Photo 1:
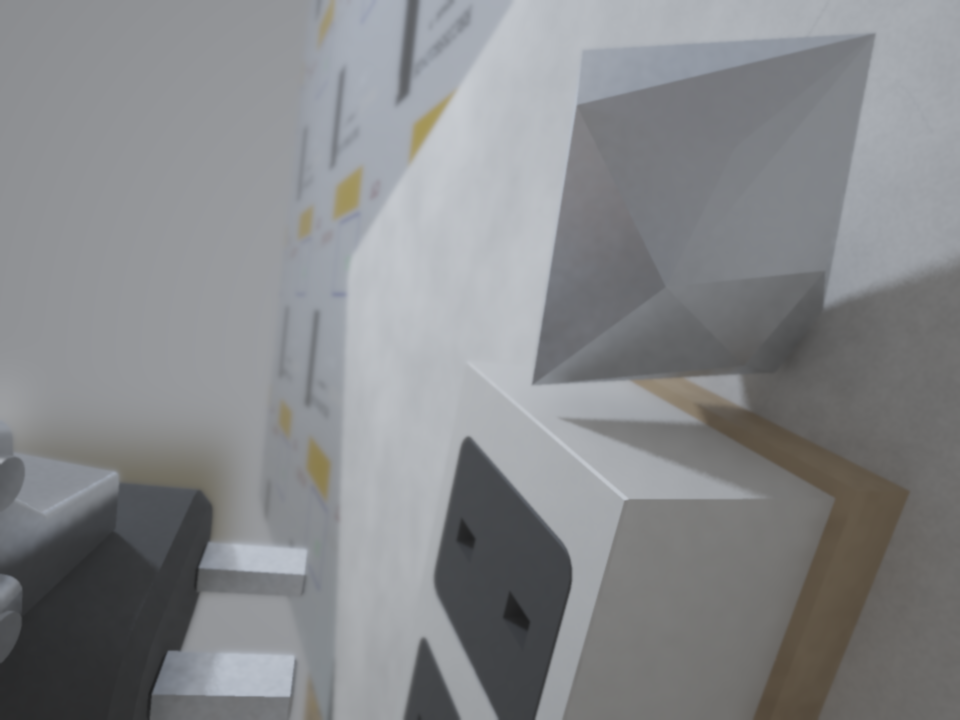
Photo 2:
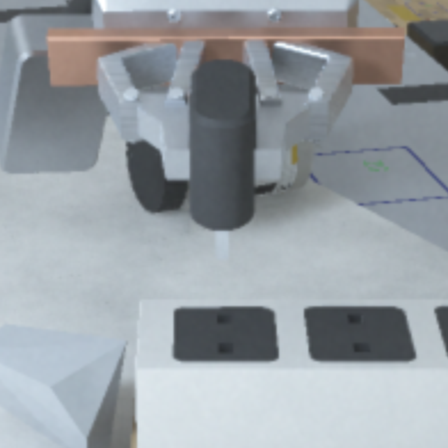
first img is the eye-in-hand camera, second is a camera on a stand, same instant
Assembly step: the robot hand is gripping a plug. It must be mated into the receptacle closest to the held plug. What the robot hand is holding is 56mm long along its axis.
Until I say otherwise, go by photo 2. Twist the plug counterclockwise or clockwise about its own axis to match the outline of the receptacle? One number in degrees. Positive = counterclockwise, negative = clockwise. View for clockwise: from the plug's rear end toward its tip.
2

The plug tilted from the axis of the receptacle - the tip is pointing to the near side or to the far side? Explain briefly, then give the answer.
If it were straight, the plug would be seen about 67° from end-on
It's seen about 57° from end-on
Its rear end leans 67 - 57 = 10° to the near side, so its tip points to the far side
Answer: Far side

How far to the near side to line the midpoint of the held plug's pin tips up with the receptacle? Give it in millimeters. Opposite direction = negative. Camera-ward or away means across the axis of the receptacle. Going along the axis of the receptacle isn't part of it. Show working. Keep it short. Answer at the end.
Photo 2: tip at (222, 236), receptacle at (225, 333)
Photo 1: tip at (301, 623), receptacle at (488, 576)
Let g be the gap along the axis, d the offset away from photo 2's camera, and s the offset to the right in photo 2
s ≈ -0.8 mm
In photo 2 it looks 32.3 mm out along the axis: 0.9 g + 0.44 d = 32.3
In photo 1 it looks 25.4 mm out along the axis: 0.9 g - 0.34 d + 0.26 s = 25.4
Solving: g = 31.7 mm, d = 8.6 mm
Answer: 8.6
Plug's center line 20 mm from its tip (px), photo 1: (139, 616)
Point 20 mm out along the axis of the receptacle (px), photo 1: (371, 583)
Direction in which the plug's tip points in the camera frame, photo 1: [0.96, 0.14, 0.24]
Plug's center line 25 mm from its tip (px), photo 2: (222, 172)
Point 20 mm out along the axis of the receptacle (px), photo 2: (225, 278)
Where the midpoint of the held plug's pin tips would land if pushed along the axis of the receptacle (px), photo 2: (222, 321)
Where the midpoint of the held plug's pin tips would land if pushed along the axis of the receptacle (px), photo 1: (510, 606)
